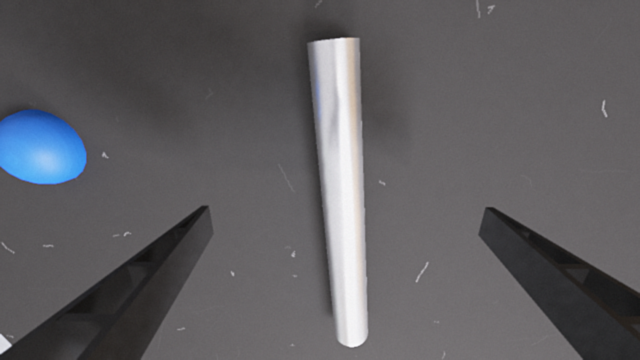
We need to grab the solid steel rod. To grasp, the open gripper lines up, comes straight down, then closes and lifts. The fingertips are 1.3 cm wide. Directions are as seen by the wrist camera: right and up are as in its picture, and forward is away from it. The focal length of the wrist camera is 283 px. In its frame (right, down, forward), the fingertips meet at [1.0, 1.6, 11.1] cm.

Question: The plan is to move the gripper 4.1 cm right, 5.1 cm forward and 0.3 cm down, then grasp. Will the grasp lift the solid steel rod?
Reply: Yes.

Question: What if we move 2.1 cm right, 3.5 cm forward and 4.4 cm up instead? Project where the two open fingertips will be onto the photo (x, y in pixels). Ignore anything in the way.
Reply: [278, 125] and [484, 126]

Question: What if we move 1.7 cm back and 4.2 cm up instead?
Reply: [191, 99] and [511, 100]

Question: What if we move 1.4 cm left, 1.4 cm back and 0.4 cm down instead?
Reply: [156, 236] and [464, 237]

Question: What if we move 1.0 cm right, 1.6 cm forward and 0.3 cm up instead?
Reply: [248, 208] and [483, 209]

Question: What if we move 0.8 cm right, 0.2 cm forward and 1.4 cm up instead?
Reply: [232, 183] and [497, 184]

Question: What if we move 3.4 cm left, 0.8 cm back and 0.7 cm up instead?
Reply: [109, 205] and [401, 206]

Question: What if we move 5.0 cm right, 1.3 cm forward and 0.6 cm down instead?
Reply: [336, 229] and [578, 230]

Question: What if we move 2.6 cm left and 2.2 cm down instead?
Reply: [145, 276] and [415, 277]
